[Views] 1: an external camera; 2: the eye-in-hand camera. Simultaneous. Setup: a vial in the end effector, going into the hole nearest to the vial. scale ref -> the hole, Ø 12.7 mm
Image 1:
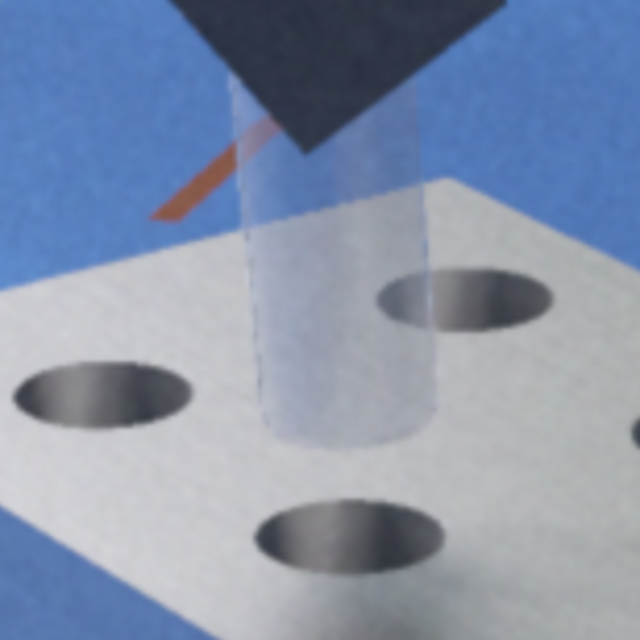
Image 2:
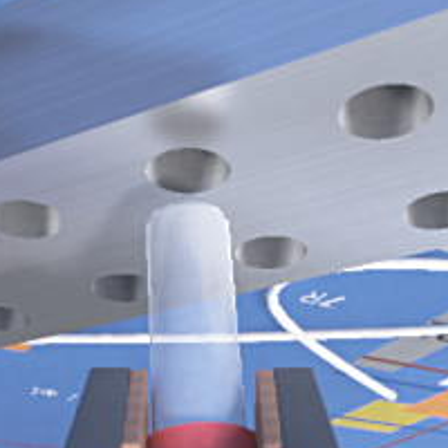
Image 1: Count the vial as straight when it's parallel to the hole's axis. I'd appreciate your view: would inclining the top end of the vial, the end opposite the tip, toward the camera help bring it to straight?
Yes
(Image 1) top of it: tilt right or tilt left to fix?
right
